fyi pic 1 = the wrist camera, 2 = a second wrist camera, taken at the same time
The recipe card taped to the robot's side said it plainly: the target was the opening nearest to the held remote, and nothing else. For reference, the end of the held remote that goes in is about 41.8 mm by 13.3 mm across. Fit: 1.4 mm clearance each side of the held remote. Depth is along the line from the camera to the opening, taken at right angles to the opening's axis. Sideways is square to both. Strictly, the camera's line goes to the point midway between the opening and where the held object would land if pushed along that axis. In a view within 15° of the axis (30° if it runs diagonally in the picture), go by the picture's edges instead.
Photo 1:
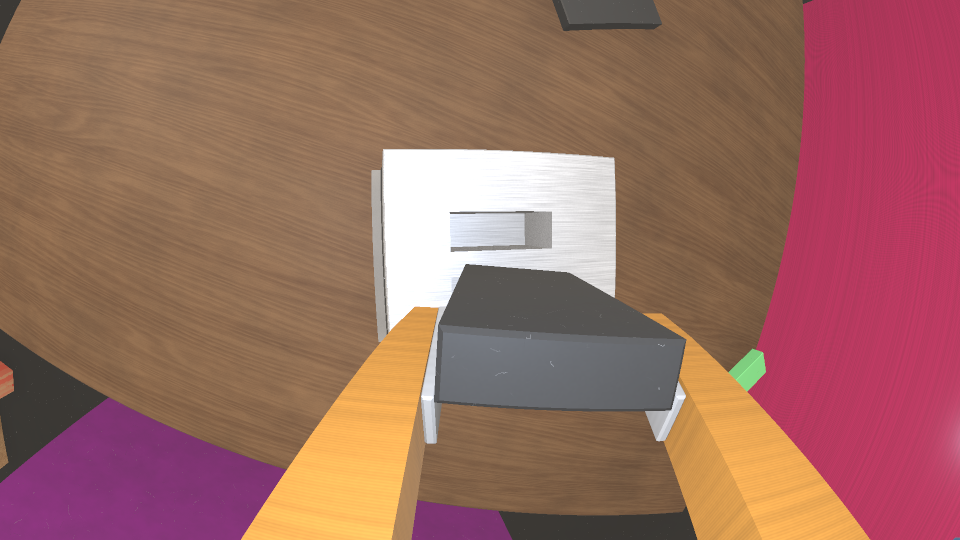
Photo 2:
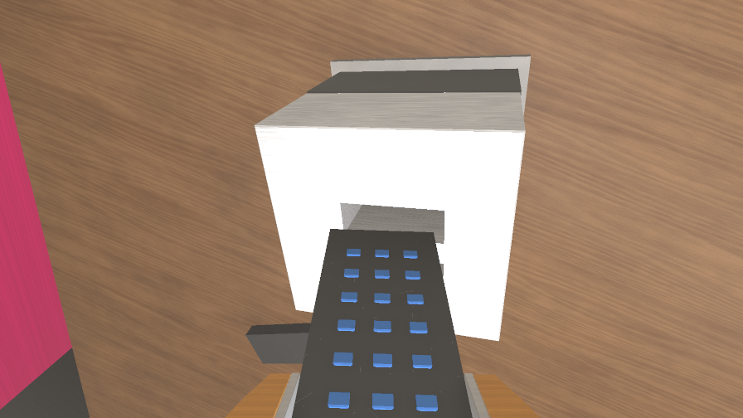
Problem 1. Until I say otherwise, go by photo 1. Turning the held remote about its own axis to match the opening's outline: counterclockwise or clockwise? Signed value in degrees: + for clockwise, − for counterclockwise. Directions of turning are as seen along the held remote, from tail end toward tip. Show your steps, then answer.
Across its tip, its midline runs from [466, 280] to [564, 288]
Matched to the opening, that would run from [466, 285] to [564, 283]
So it's rolled about 6° clockwise
Answer: -6

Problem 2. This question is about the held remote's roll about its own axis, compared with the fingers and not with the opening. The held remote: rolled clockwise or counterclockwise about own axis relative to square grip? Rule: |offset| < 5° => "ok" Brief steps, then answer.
Across its tip, its midline runs from [466, 280] to [564, 288]
Square in the fingers, that would run from [466, 282] to [564, 286]
So it's rolled about 2° clockwise
Answer: ok

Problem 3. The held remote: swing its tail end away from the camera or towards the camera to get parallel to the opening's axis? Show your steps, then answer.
Tip at [516, 284]
50 mm back along its center line: [530, 310]
If it were straight, that would be at [573, 308]
The difference has a component of 35.5 px towards the camera
At about 3.12 px/mm, that's 35.5 / 3.12 = 11.4 mm
Its tail end leans asin(11.4 / 50) = 13° that way, so its tip points away from the camera
Answer: away

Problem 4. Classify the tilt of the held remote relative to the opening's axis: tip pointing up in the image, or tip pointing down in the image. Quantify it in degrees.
7° up

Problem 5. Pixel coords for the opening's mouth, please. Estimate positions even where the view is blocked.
[503, 293]

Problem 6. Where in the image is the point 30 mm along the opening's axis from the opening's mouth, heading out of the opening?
[529, 307]

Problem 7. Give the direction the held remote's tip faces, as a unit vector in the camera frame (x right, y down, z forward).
[0.01, -0.11, 0.99]

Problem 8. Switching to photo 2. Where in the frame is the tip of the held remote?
[381, 242]

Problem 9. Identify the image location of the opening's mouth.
[391, 223]

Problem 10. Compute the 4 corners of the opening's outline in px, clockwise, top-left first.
[340, 202], [444, 210], [444, 243], [344, 234]

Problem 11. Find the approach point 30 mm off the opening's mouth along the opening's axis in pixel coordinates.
[372, 266]

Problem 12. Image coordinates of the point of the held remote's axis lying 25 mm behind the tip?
[381, 282]

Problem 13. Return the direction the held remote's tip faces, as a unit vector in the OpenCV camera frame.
[0.01, -0.51, 0.86]

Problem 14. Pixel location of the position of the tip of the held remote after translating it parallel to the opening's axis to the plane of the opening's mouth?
[385, 232]

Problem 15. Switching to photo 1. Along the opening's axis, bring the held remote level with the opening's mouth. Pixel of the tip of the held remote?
[509, 281]

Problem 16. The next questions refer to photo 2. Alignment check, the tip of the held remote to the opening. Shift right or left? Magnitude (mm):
0.5 mm right

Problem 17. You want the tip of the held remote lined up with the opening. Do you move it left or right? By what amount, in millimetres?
0.5 mm right

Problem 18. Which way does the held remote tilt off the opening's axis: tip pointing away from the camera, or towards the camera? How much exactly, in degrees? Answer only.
6° away

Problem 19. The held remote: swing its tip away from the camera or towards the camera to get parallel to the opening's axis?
towards
